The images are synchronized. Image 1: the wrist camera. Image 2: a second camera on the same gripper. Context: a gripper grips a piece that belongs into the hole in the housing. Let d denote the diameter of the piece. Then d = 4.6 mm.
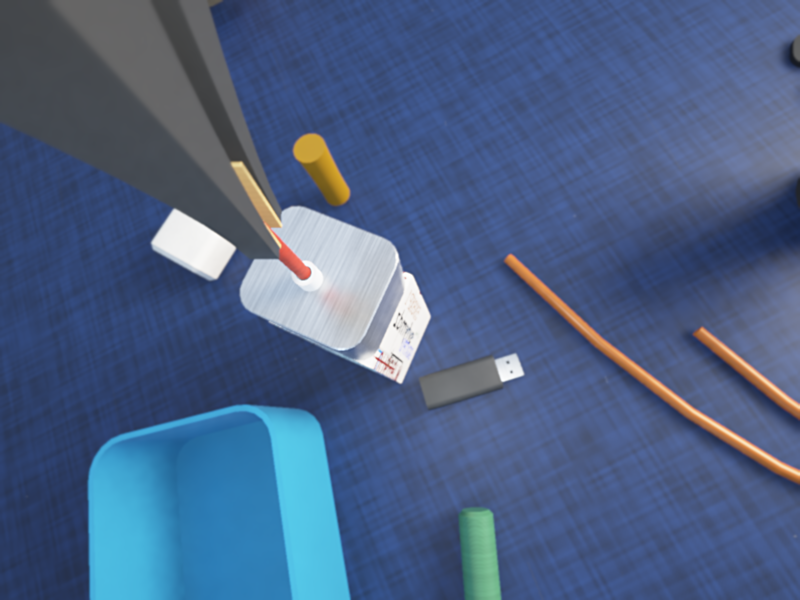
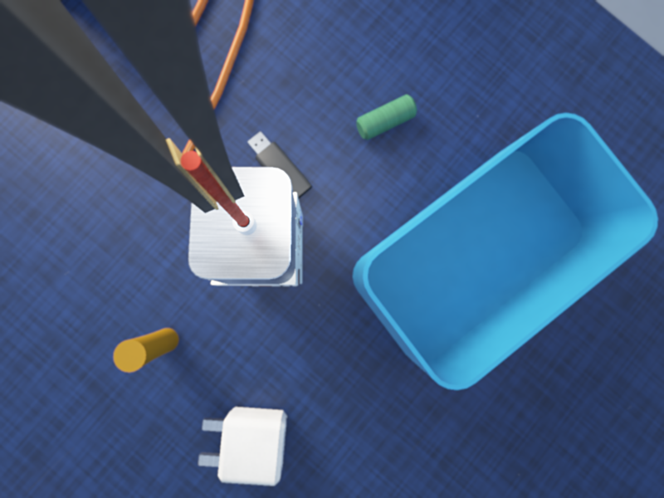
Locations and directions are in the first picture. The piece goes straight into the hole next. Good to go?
Yes. It's lined up and straight, so slide it straight in.

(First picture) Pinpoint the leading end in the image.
(303,272)

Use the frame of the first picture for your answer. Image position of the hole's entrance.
(303,273)

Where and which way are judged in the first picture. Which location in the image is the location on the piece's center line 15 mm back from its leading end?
(288,257)

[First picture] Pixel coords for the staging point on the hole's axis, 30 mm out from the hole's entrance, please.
(269,239)

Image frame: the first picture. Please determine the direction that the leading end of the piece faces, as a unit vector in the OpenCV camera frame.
[0.09, 0.23, 0.97]

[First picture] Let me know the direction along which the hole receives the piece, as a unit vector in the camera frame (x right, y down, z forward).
[0.09, 0.23, 0.97]

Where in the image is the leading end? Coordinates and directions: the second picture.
(243,221)

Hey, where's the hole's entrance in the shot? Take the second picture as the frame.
(243,221)

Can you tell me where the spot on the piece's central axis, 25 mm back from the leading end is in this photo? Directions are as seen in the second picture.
(227,203)

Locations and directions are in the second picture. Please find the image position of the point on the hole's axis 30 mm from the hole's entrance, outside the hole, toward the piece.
(224,199)

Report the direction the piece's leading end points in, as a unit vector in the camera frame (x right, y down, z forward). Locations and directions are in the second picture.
[-0.04, 0.15, 0.99]

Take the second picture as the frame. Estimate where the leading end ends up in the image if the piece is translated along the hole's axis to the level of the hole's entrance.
(243,221)

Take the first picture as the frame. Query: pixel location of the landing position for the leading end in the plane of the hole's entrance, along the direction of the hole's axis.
(303,273)

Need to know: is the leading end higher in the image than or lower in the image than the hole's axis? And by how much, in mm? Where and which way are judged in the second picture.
0.0 mm
